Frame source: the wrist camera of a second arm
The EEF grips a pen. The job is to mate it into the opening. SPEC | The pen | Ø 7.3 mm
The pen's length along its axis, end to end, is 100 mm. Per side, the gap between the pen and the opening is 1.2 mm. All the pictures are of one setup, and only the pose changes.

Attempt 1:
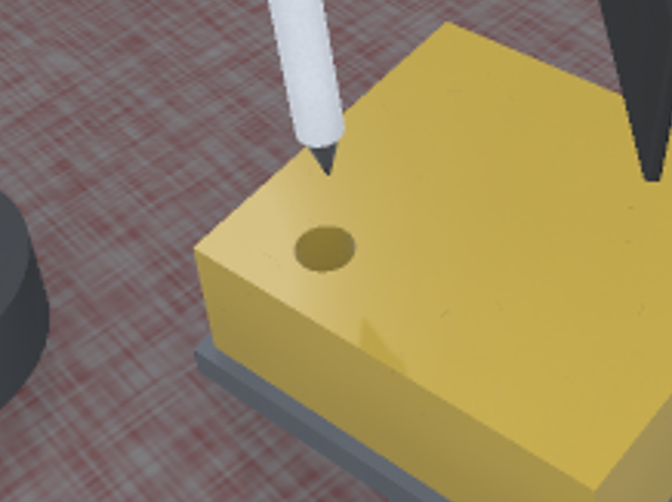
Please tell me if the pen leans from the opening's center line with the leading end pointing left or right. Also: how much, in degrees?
2° right
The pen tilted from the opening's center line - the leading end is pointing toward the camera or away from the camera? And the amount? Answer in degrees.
2° away
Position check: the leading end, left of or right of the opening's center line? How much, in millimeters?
2.3 mm right
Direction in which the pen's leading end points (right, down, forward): [0.17, 0.79, 0.58]

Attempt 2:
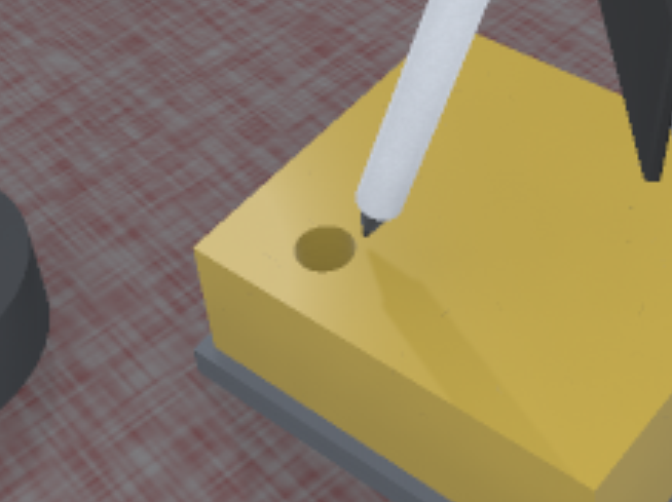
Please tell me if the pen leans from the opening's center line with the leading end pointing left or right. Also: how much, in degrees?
17° left
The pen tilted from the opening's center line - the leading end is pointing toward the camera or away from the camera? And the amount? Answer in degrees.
10° away
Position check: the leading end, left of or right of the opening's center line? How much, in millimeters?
6.5 mm right
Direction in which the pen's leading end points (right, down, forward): [-0.17, 0.72, 0.68]
